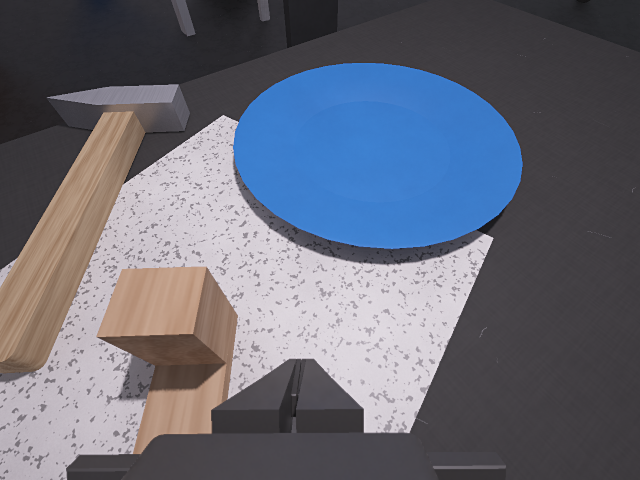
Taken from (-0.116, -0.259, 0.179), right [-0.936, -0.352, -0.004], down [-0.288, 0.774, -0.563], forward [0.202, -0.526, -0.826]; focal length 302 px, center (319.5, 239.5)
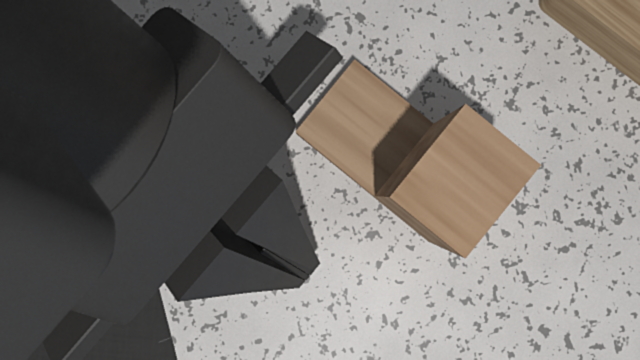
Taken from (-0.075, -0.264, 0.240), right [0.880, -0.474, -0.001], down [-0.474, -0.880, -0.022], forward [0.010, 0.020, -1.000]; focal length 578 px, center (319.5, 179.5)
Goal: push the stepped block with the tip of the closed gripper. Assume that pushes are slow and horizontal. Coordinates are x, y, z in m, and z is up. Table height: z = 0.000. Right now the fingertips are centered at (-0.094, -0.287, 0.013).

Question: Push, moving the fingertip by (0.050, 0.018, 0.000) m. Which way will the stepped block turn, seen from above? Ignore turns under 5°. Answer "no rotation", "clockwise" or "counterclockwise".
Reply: clockwise

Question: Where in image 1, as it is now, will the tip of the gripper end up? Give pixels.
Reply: (200, 366)

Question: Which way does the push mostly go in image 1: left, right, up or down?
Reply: left

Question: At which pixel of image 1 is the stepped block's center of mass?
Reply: (183, 340)
